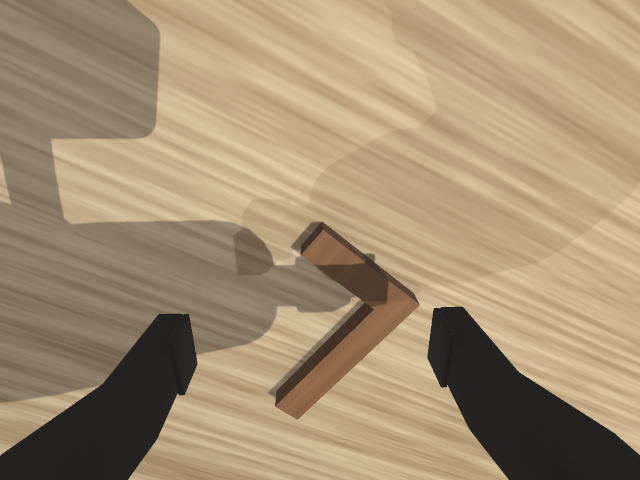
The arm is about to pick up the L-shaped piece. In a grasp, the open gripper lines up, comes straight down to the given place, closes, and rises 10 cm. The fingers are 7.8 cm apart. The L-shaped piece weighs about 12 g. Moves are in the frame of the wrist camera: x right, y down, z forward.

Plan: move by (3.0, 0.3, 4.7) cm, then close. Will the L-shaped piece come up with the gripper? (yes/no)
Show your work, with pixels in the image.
Open fingertips: (294, 317) and (462, 313)
Their height above the table: 0.7 cm
Way in: clear.
The fingers overlap it by 0.3 cm from their tips.
Width at the pads: 3.2 cm
Once gripped, the pads press on it about 15° from head-on.
Weight: about 12 g
Center of mass: (344, 325), 1.9 cm horizontally from the middle of where it's gripped
The pads can hold that.
Answer: yes
